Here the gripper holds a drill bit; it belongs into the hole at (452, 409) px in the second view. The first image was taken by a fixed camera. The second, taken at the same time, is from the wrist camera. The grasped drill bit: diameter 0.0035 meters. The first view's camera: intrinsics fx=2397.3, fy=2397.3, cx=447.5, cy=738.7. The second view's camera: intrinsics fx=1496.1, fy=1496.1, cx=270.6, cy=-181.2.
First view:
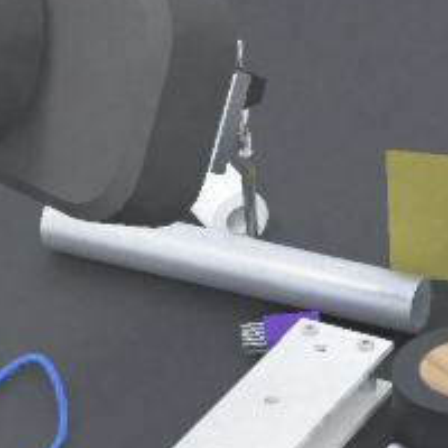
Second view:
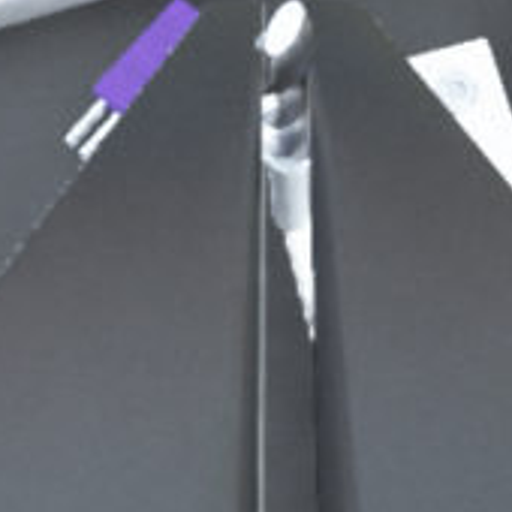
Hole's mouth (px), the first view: (271, 399)
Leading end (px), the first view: (252, 235)
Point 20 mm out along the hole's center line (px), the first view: (266, 335)
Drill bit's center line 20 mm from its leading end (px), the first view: (246, 167)
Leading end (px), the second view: (292, 213)
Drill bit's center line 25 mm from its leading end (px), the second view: (289, 148)
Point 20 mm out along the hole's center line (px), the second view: (472, 393)
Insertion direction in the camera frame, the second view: [0.01, 0.43, 0.90]
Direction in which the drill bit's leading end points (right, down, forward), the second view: [0.02, 0.43, 0.90]
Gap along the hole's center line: 0.0368 m
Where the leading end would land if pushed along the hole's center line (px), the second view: (292, 277)
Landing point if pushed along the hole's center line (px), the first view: (262, 354)
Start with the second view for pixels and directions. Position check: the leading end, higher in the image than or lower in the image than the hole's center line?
Higher
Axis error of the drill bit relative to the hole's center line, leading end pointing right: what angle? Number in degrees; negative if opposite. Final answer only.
0.5
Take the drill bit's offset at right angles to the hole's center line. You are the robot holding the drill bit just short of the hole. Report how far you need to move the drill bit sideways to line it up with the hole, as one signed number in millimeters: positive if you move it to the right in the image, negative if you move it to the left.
+17.2 mm
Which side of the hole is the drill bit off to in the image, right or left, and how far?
Left, 17.2 mm
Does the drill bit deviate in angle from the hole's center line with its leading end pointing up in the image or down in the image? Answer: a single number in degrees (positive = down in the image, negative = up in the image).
0.0
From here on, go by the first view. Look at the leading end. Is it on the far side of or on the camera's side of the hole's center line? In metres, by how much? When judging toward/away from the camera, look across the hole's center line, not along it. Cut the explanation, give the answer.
0.0220 m to the far side
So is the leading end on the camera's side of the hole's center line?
No
